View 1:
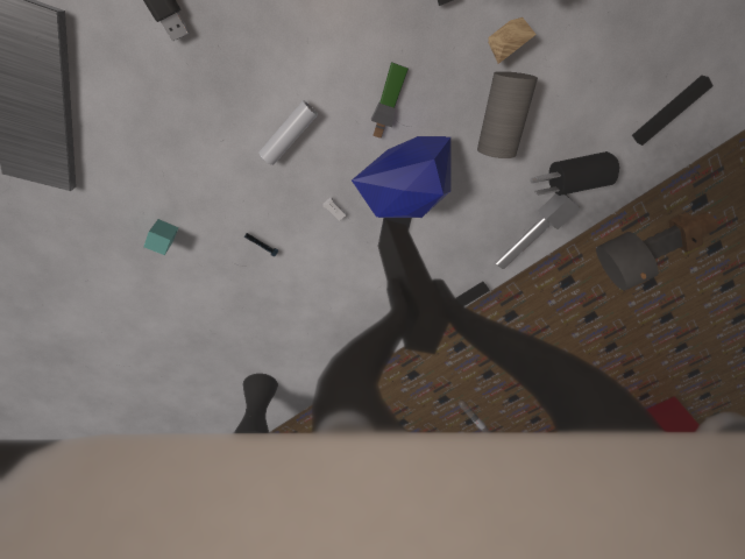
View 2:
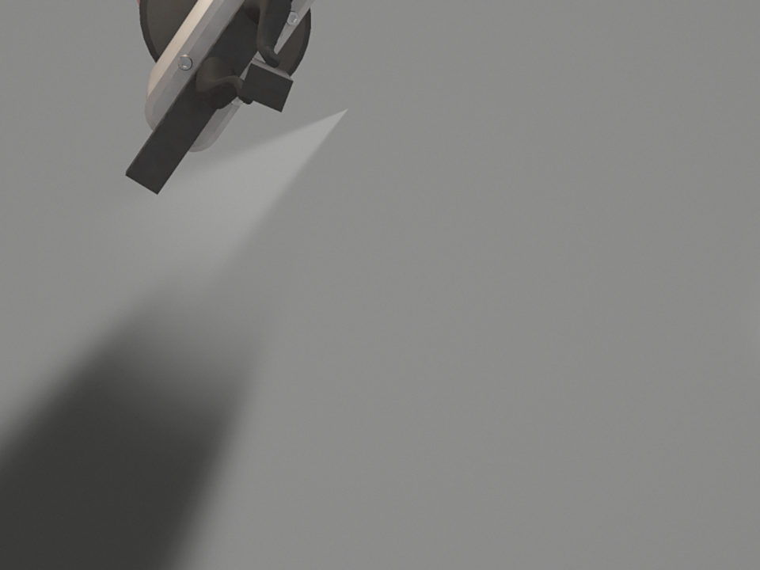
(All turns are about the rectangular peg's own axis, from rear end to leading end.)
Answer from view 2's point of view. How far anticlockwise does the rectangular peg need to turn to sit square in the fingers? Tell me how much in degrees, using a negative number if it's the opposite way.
-14
